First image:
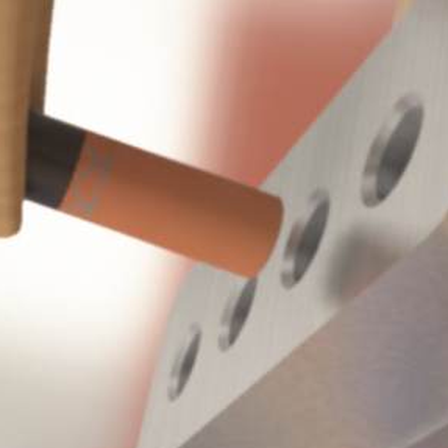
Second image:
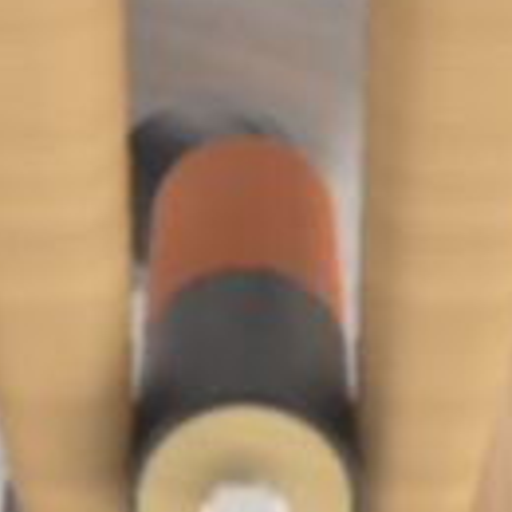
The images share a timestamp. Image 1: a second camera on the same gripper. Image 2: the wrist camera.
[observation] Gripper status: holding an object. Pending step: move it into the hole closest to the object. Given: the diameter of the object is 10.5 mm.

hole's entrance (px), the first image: (304, 238)
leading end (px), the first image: (266, 238)
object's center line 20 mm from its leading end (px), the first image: (110, 183)
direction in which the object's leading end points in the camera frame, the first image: [0.94, 0.33, 0.06]
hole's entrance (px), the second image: (197, 200)
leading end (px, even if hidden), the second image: (244, 223)
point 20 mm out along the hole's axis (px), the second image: (192, 306)
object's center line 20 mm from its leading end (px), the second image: (244, 335)
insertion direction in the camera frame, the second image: [0.00, -0.45, 0.90]
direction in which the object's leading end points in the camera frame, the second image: [0.00, -0.45, 0.90]
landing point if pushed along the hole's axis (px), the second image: (244, 199)
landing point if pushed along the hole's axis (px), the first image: (304, 252)

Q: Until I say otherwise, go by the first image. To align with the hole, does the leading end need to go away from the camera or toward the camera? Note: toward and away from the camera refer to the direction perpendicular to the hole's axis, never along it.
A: away

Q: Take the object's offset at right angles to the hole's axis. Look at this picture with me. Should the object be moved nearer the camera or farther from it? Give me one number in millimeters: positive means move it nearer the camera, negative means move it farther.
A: -2.2 mm

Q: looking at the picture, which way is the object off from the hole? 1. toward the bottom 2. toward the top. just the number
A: 1

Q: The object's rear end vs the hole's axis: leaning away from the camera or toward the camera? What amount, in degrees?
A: 0 degrees
